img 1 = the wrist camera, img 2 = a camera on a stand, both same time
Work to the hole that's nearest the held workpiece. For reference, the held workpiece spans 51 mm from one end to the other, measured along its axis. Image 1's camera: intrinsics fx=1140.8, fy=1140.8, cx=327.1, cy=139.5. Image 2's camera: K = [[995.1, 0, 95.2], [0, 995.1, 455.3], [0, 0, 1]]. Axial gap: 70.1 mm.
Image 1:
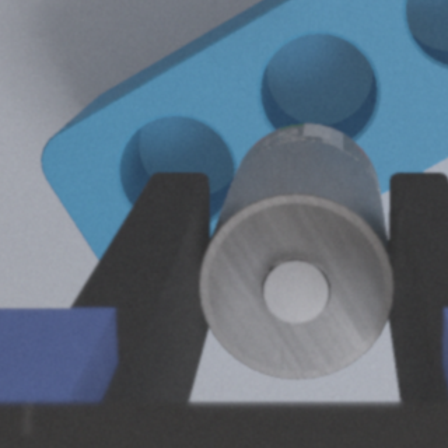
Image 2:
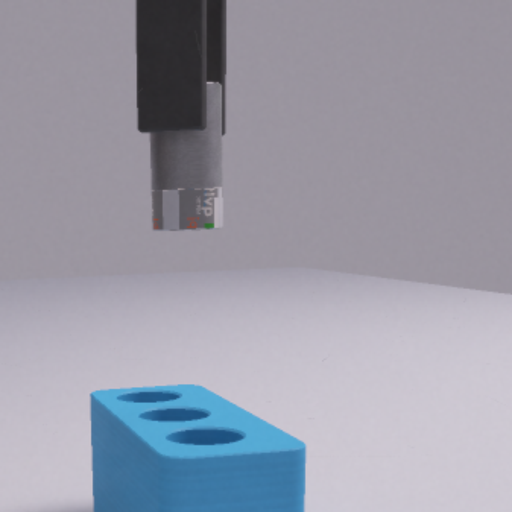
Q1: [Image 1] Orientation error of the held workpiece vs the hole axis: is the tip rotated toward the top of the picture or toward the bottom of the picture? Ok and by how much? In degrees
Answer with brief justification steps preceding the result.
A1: Tip at [306, 196]
50 mm back along its center line: [296, 288]
If it were straight, that would be at [298, 293]
The difference has a component of 4.8 px toward the top of the picture
At about 7.17 px/mm, that's 4.8 / 7.17 = 0.7 mm
Its back end leans asin(0.7 / 50) = 1° that way, so its tip points toward the bottom of the picture
=> Down, 1 degree
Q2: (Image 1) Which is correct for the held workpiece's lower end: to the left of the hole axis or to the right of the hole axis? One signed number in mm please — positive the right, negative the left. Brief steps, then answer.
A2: Tip at [306, 196], hole at [318, 92]
Gap along the axis ≈ 70.1 mm
Pushed straight in, it lands at [312, 119]
Its miss has a component of 6.7 px to the left
Scale that way ≈ 4.26 px/mm
Offset = 6.7 / 4.26 = 1.6 mm
=> -1.6
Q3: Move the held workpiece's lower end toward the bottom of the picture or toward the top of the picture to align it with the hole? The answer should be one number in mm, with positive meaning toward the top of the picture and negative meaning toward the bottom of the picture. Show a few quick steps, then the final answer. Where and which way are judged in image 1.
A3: Tip at [306, 196], hole at [318, 92]
Gap along the axis ≈ 70.1 mm
Pushed straight in, it lands at [312, 119]
Its miss has a component of 26.6 px toward the bottom of the picture
Scale that way ≈ 4.19 px/mm
Offset = 26.6 / 4.19 = 6.3 mm
=> 6.3
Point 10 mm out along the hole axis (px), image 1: [318, 100]
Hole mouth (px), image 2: [173, 413]
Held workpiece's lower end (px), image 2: [187, 229]
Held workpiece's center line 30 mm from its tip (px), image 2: [186, 144]
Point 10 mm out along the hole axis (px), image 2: [173, 388]
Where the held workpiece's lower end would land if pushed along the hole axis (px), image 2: [188, 415]
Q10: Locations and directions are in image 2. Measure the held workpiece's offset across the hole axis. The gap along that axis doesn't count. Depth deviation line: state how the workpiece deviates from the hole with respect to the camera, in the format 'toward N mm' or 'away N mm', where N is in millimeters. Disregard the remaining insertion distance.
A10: toward 3.0 mm
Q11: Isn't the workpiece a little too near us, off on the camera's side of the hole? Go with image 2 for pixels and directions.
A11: Yes
